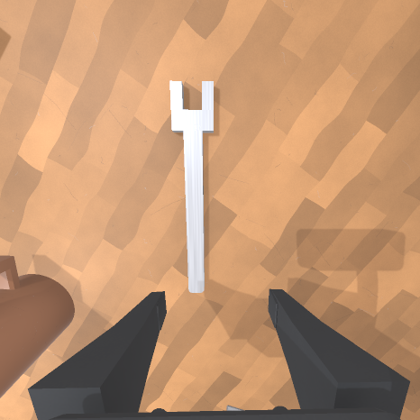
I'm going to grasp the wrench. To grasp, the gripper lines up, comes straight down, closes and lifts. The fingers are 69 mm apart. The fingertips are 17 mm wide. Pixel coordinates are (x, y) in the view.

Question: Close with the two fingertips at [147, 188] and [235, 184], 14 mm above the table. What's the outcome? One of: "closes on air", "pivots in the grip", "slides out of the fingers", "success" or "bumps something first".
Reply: closes on air
